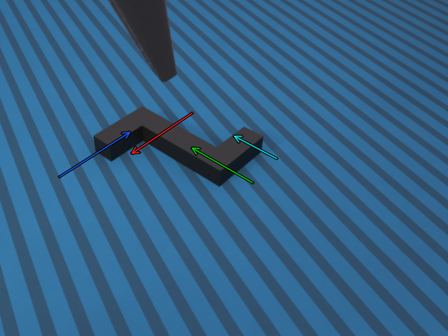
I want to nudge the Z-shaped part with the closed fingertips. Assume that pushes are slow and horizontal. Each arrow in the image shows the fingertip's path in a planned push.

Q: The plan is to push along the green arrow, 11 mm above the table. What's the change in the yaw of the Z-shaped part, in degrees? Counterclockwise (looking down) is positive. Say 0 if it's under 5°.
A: 0
